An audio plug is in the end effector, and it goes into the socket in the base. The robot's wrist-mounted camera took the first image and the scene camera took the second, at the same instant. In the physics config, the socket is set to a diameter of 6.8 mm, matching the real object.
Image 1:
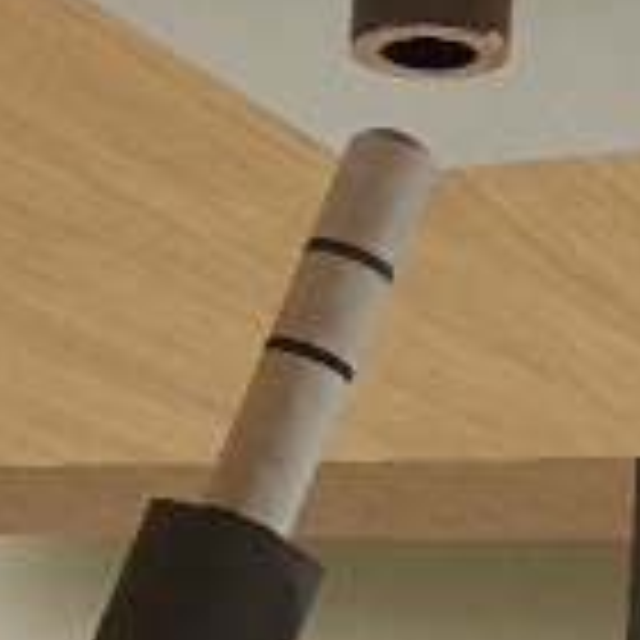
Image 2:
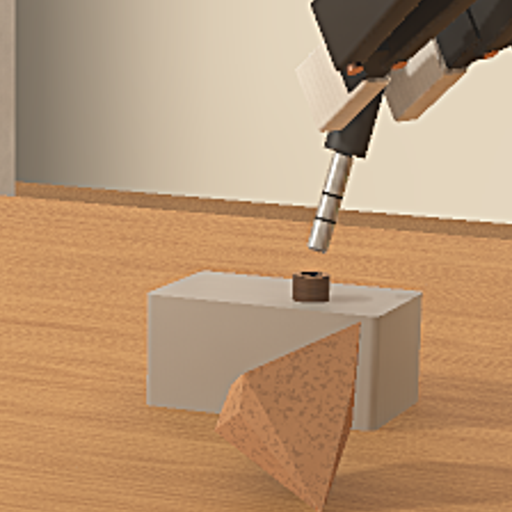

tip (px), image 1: [397, 142]
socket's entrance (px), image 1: [428, 53]
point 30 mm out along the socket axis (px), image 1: [397, 475]
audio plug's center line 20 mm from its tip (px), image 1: [291, 402]
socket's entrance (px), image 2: [311, 274]
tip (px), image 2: [316, 251]
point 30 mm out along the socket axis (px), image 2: [314, 172]
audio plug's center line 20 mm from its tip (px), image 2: [335, 185]
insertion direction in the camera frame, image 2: [-0.03, 0.97, 0.26]
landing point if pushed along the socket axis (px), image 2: [315, 273]
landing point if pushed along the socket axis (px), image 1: [404, 52]

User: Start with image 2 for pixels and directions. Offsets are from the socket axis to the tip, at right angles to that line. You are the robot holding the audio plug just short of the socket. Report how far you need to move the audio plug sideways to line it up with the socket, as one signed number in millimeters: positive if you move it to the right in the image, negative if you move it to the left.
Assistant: -1.3 mm

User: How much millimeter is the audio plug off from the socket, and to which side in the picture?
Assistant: 1.3 mm to the right

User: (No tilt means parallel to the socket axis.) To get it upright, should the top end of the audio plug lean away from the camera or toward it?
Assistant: toward

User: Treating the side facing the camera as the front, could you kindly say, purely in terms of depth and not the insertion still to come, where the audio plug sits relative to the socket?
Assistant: Behind it

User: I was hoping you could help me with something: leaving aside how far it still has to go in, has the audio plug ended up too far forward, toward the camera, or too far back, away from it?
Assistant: back

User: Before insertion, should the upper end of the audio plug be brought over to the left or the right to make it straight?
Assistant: left

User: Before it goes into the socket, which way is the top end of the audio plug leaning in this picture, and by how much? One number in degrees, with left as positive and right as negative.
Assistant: -14°

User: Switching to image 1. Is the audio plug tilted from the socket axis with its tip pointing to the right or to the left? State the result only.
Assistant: right

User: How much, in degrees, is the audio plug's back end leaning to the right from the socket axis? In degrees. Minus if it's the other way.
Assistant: -17
